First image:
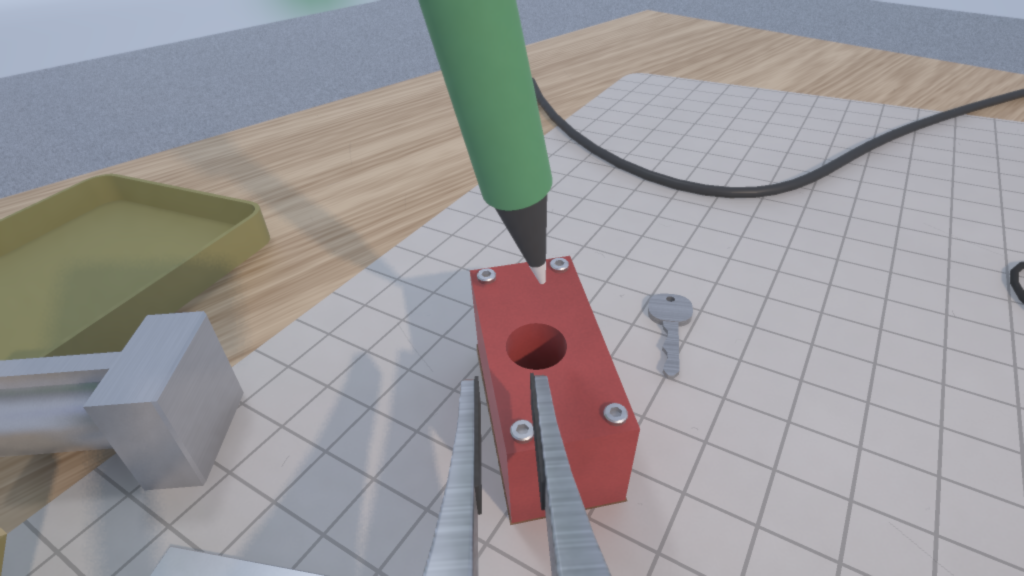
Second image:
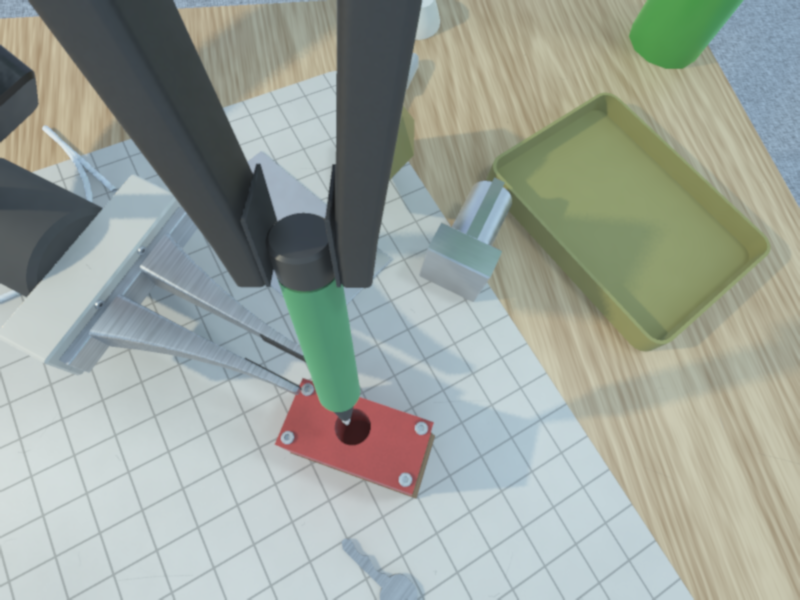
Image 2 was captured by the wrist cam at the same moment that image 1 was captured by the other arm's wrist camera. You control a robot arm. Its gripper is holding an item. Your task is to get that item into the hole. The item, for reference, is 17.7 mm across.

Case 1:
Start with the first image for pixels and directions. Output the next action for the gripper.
Tilt the item's tail end 10.1° right and 5.7° farther from the camera, pivoting on its leading end. Shift the item 2 mm left and 1 mm closer to the camera. Then slide it straight in.

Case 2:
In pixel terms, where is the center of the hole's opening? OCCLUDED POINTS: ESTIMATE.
[536, 345]

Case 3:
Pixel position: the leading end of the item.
[542, 281]

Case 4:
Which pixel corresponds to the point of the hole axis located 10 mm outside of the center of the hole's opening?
[536, 324]

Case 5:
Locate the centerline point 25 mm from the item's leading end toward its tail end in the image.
[525, 218]

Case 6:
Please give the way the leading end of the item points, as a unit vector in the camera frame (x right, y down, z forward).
[0.20, 0.65, 0.73]

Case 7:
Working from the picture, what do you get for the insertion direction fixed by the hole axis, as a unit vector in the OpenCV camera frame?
[0.03, 0.73, 0.68]

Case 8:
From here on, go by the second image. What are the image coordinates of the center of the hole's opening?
[352, 426]

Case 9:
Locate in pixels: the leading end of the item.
[347, 422]

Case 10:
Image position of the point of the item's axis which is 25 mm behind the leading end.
[341, 402]

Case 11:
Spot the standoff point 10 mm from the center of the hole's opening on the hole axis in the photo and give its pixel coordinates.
[350, 423]

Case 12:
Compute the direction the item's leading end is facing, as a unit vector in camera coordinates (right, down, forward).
[0.00, 0.57, 0.82]

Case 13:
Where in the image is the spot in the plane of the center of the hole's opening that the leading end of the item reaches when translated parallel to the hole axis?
[352, 430]

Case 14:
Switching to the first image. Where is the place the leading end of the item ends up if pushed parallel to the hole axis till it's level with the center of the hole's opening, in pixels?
[542, 343]

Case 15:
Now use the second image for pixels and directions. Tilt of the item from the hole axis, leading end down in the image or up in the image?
Down
